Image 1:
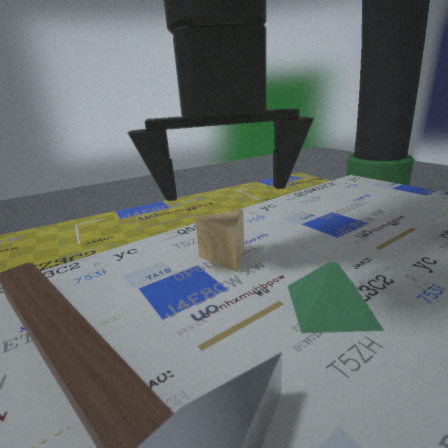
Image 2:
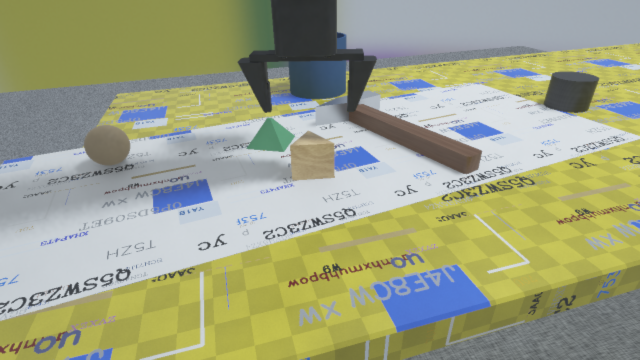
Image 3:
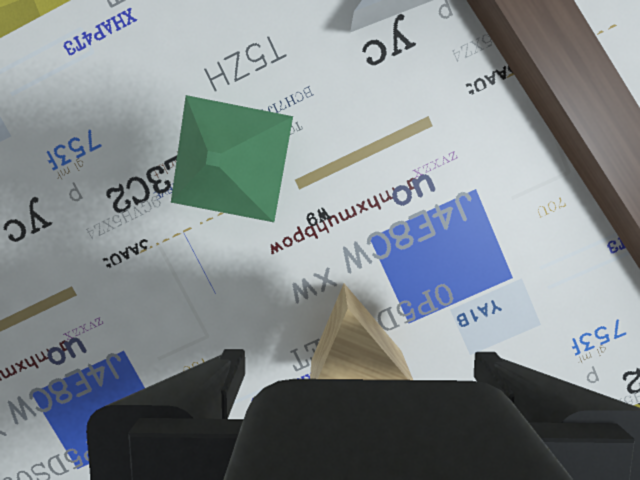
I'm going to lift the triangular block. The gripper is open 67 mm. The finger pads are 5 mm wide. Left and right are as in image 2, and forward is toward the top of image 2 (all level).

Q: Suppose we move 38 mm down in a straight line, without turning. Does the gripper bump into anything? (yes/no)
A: no
